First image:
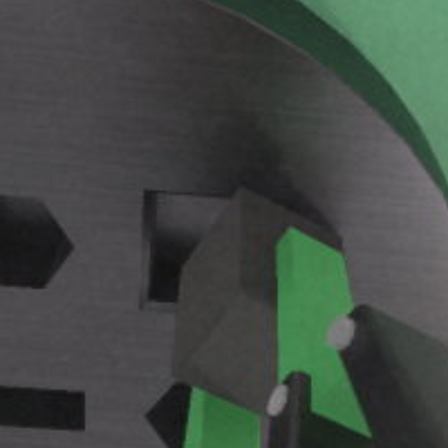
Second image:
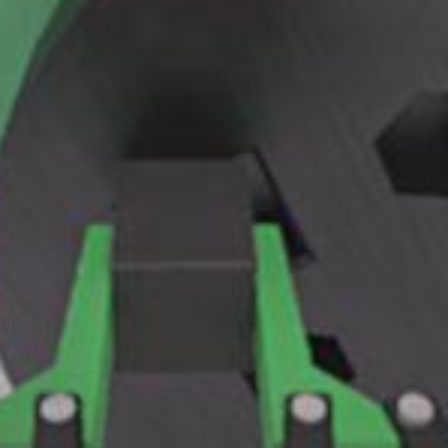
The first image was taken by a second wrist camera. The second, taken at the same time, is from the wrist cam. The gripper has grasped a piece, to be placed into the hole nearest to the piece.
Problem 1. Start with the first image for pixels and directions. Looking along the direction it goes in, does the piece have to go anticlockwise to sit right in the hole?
Yes
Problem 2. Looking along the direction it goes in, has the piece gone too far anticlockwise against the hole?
No
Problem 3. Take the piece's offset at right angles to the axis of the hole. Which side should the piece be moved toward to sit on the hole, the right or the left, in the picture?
left
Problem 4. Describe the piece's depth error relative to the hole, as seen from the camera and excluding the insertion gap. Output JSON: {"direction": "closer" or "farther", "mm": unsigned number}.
{"direction": "closer", "mm": 3}
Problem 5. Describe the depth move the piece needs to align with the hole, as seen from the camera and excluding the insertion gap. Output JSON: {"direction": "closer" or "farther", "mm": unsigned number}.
{"direction": "farther", "mm": 3}
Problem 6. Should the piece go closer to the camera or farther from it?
Farther
